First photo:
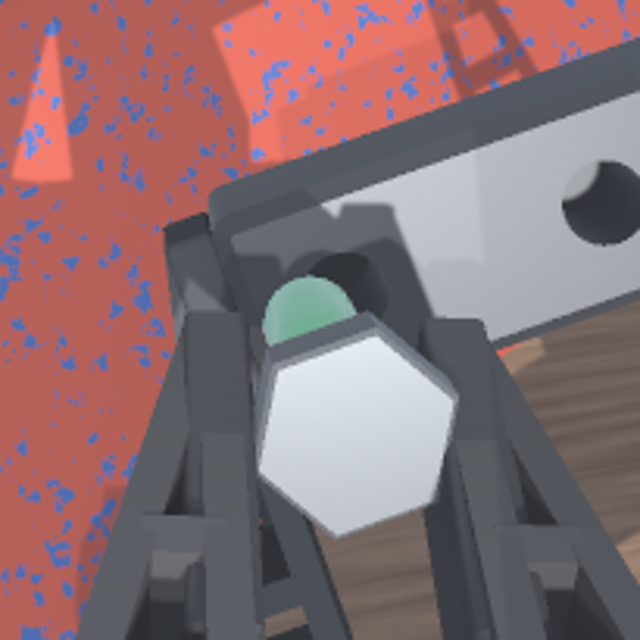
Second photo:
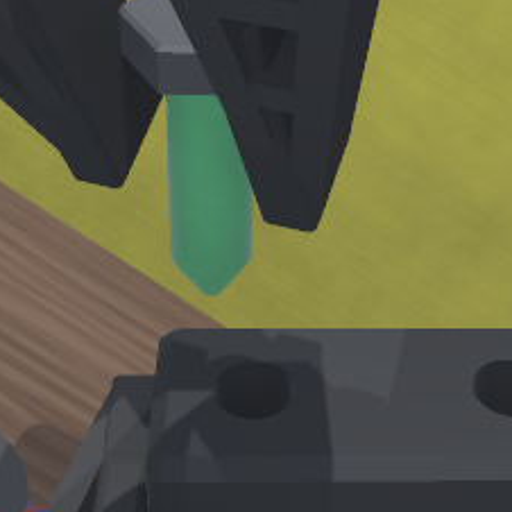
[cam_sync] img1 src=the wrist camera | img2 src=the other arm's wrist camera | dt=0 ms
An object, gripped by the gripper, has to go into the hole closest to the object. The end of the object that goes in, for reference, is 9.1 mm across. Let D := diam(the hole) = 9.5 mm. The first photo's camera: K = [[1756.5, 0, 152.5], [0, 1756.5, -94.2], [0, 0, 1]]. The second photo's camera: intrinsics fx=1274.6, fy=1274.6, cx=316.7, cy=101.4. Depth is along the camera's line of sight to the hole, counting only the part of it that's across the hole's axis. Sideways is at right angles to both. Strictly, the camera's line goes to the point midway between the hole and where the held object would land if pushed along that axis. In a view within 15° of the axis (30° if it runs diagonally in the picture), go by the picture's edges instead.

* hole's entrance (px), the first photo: [345, 294]
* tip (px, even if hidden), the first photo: [303, 305]
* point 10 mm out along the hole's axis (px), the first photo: [357, 320]
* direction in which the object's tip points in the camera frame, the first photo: [-0.04, -0.07, 1.00]
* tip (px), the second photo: [211, 287]
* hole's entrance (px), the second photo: [253, 389]
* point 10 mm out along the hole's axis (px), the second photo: [253, 322]
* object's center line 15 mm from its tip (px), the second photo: [211, 181]
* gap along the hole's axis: 11.8 mm
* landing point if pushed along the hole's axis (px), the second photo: [213, 365]
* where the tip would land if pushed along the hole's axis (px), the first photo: [292, 276]
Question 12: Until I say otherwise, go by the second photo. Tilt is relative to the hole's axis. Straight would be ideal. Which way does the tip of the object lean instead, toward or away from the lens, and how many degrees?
Away from the lens, 2°
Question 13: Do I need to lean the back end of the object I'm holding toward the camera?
No.
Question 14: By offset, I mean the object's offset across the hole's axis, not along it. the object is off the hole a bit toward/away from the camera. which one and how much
away, 4.1 mm
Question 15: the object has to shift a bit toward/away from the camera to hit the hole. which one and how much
toward, 4.1 mm
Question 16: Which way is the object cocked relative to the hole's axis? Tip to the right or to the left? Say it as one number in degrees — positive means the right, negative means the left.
-1
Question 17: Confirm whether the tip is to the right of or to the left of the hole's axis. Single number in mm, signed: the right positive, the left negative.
-4.6
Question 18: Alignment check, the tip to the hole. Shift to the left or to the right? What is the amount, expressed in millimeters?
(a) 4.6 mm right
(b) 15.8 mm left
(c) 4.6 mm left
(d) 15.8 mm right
a
